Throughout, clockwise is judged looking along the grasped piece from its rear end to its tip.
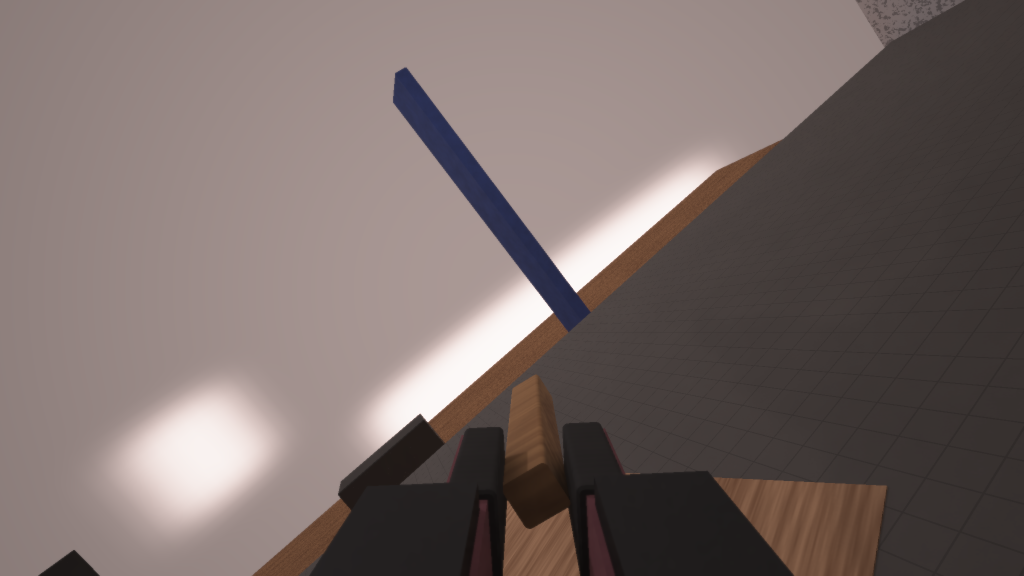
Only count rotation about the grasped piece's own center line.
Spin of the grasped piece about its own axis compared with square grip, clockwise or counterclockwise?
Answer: counterclockwise
